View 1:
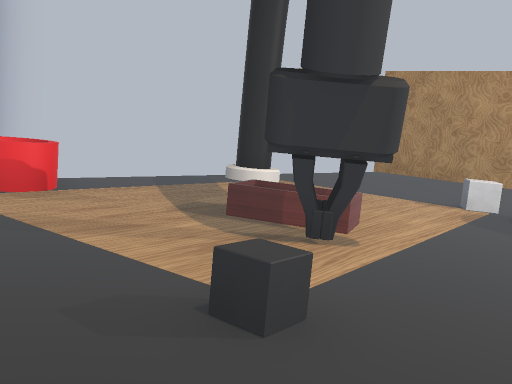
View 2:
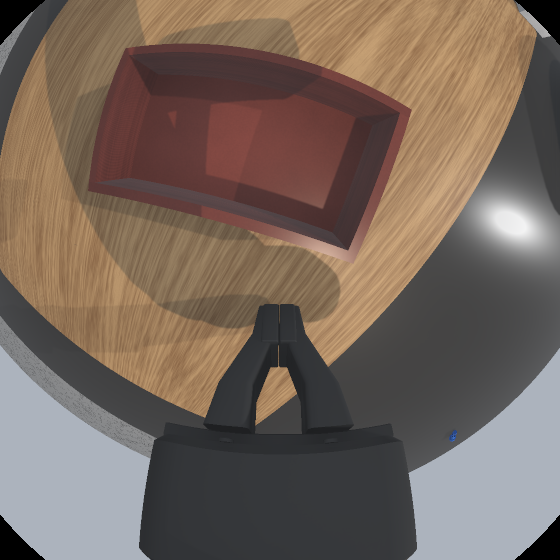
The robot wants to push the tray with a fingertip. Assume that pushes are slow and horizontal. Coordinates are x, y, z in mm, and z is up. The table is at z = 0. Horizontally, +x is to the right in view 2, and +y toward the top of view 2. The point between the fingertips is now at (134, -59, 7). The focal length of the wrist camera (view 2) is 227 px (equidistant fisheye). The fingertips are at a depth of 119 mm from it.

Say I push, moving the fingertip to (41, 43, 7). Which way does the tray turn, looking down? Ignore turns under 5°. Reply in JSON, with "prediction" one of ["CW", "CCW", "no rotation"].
{"prediction": "CW"}

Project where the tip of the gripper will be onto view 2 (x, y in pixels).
(96, 141)

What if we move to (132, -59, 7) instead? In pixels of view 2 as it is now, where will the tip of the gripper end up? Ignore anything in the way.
(274, 319)
